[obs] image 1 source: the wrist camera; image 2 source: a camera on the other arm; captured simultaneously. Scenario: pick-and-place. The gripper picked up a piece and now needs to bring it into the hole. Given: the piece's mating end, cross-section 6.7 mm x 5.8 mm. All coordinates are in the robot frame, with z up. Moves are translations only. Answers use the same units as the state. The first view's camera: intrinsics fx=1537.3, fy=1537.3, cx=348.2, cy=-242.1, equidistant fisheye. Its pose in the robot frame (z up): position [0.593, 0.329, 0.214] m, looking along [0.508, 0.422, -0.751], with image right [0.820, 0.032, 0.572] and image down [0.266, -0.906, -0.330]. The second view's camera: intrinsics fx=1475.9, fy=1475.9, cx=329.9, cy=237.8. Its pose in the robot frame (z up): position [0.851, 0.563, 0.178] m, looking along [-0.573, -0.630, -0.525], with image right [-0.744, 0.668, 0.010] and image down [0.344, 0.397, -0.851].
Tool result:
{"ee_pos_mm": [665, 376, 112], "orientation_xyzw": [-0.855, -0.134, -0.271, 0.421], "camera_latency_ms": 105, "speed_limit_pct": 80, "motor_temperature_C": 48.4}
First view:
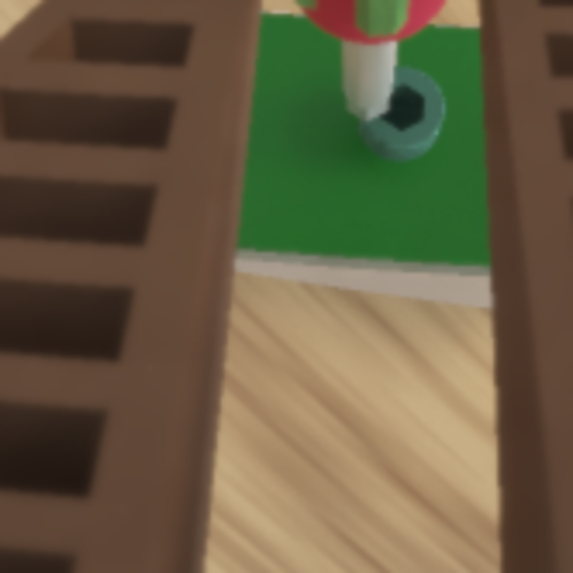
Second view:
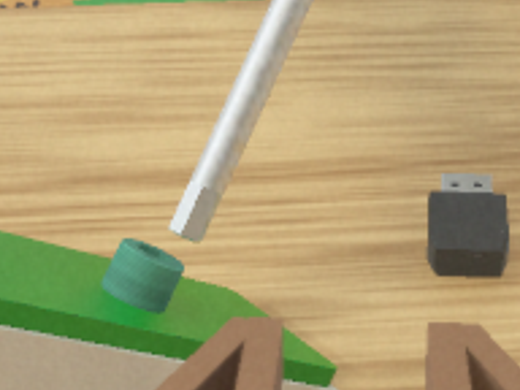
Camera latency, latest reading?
105 ms
